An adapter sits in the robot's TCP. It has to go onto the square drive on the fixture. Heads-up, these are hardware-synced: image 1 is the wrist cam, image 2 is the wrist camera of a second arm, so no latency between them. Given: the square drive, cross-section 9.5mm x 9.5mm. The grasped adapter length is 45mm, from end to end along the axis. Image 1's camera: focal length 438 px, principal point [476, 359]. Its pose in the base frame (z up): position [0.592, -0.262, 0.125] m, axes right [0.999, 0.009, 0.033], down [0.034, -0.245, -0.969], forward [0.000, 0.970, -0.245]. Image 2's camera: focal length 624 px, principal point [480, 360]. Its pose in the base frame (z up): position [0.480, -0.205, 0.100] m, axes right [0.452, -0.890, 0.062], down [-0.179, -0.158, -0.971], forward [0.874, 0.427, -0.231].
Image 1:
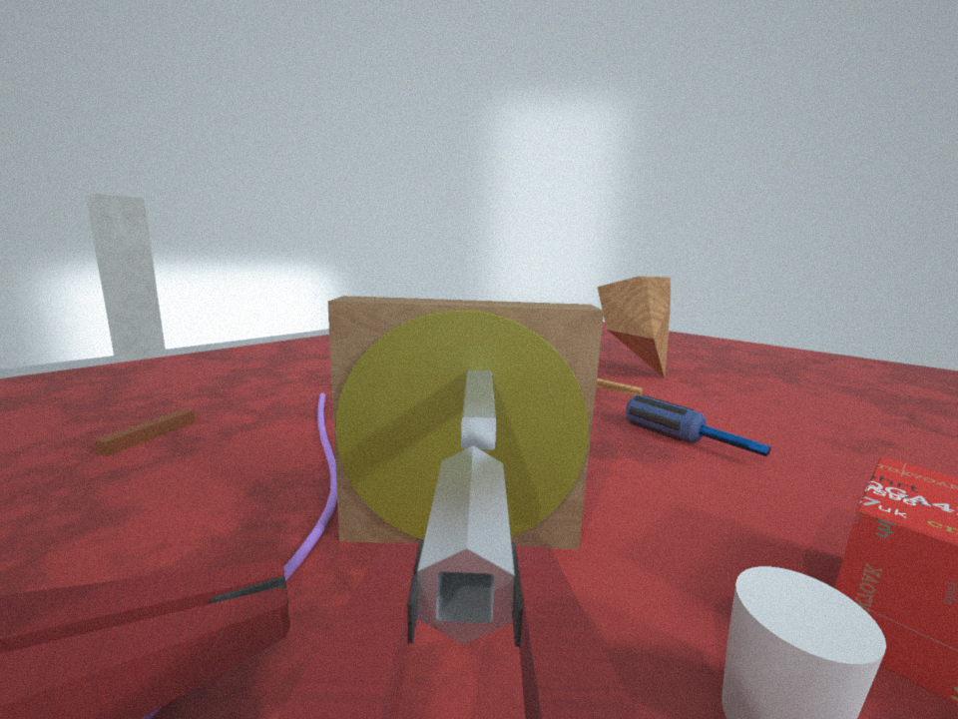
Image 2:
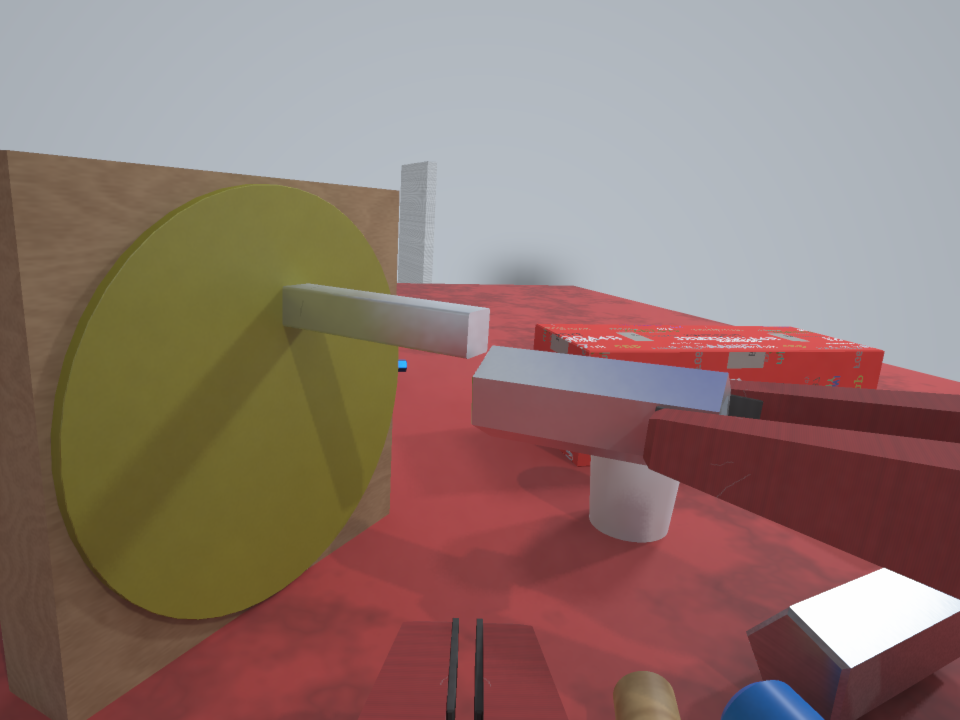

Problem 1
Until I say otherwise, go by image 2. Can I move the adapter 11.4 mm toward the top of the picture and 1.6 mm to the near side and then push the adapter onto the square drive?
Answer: No. Tilt the adapter's back end 2.4° toward the bottom of the picture, pivoting on its leading end. Then make that move, and push it straight on.
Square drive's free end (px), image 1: [478, 433]
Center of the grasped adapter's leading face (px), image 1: [471, 478]
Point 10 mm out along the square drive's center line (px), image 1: [478, 449]
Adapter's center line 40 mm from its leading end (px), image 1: [466, 577]
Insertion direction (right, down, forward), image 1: [0.01, -0.24, 0.97]
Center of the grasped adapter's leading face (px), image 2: [490, 391]
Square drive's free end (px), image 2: [478, 333]
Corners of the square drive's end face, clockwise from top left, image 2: [469, 312], [490, 307], [487, 351], [466, 359]
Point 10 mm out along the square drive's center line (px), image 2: [523, 340]
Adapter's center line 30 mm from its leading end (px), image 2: [636, 413]
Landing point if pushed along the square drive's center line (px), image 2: [472, 387]
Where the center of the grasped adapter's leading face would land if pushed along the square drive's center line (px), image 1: [472, 470]

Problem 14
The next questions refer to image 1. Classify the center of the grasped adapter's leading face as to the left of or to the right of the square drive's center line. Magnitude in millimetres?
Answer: Left, 1.5 mm

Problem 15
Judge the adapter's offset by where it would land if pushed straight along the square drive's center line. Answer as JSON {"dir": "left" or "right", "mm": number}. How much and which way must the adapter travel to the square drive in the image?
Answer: {"dir": "right", "mm": 1.5}

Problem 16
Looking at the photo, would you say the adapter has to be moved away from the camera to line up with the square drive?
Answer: No
